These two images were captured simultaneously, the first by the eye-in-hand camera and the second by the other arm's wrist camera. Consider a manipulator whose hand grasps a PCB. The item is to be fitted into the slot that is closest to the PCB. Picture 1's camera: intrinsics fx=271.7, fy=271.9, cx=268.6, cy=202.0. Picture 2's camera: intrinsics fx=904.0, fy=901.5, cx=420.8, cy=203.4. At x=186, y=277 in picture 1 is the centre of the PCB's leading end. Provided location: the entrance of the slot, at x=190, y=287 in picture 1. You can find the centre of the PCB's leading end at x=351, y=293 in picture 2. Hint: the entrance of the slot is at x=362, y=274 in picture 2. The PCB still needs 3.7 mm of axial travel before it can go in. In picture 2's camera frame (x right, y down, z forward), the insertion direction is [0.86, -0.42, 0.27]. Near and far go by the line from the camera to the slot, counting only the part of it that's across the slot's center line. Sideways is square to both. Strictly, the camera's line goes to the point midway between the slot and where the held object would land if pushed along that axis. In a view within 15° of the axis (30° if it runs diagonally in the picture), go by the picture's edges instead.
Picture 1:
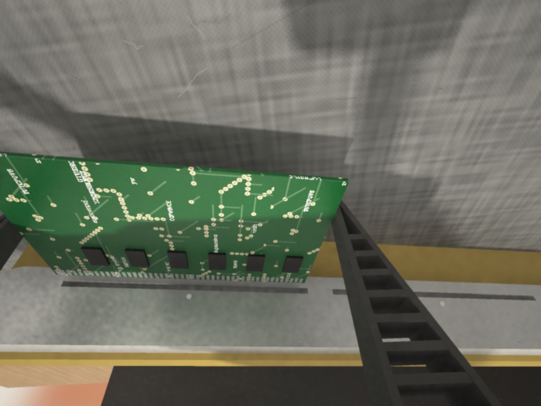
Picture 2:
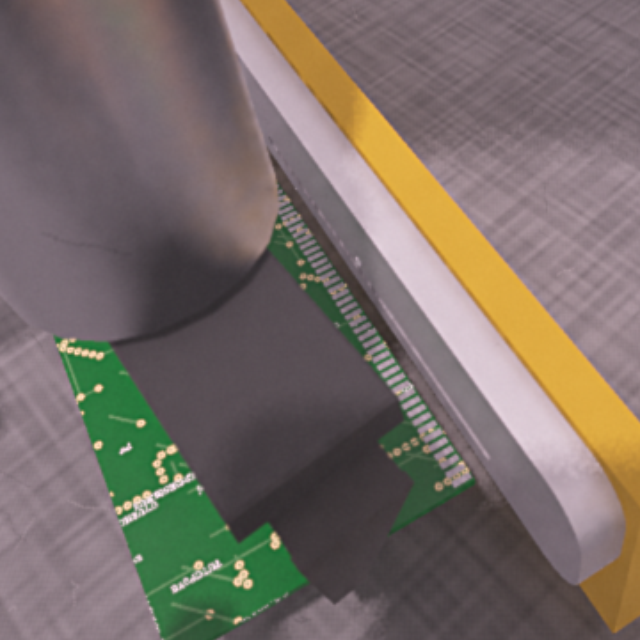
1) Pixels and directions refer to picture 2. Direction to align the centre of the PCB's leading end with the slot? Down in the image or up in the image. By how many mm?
3 mm up
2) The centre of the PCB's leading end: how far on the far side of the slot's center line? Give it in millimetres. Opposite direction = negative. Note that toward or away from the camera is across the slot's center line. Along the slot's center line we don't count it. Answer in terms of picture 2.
1
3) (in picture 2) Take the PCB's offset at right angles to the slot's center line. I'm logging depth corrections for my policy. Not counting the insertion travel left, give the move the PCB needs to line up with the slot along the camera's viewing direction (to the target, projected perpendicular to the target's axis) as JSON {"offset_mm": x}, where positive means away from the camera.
{"offset_mm": -1}
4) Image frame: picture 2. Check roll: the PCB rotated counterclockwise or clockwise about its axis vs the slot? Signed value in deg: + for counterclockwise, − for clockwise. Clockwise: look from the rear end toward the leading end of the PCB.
0
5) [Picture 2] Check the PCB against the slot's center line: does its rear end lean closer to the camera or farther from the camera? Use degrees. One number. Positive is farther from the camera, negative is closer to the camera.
0
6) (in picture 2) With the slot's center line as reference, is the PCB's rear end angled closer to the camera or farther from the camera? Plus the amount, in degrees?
0°
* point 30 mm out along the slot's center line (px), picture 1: x=182, y=244
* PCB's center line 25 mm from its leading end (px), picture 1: x=179, y=241
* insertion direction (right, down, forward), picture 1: [-0.12, 0.69, 0.71]
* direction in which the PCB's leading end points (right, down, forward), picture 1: [-0.12, 0.69, 0.71]
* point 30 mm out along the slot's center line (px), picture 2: x=230, y=340
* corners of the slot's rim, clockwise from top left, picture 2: x=270, y=139, x=484, y=449, x=484, y=455, x=273, y=146
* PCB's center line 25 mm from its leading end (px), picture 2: x=242, y=349
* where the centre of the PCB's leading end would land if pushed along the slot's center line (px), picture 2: x=367, y=285
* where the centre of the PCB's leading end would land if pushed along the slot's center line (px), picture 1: x=187, y=282
